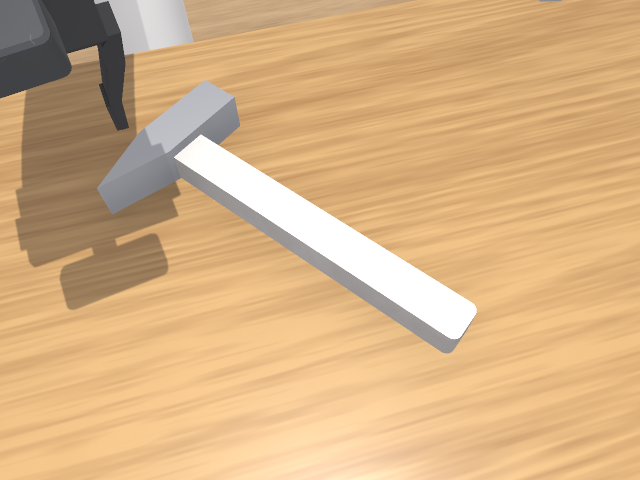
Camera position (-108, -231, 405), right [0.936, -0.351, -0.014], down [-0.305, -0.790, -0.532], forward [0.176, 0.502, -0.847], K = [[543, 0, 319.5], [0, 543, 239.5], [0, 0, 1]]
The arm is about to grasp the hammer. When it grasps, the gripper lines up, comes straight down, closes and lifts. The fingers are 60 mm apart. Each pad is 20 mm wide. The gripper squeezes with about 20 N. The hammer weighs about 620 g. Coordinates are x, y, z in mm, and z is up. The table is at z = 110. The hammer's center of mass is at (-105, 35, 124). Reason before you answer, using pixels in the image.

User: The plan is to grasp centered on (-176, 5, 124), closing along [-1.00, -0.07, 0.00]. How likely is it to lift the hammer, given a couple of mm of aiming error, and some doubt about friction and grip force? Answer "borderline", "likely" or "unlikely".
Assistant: Open fingertips: (47, 230) and (141, 198)
Their height above the table: 14 mm
Way in: clear.
The fingers overlap it by 15 mm from their tips.
They only catch its edge, so the first finger pushes it aside.
Answer: unlikely
